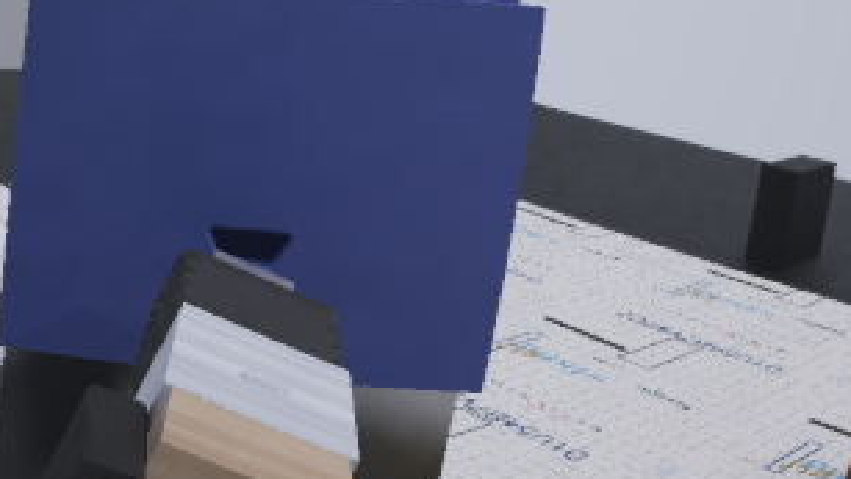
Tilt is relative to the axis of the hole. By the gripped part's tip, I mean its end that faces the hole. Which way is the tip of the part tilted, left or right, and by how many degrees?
Right, 3.2 degrees
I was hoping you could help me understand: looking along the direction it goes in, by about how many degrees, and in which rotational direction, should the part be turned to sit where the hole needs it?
17.7° counterclockwise
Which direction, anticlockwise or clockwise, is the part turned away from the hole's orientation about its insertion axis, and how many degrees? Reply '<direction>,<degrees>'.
clockwise,17.7
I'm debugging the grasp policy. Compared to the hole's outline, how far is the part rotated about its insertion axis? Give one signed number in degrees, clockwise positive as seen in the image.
17.7°
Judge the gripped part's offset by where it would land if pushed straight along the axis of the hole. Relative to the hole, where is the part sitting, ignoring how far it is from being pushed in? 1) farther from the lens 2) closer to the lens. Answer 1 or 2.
1
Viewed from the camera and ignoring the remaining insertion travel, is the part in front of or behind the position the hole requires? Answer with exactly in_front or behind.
behind
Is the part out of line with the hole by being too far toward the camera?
No
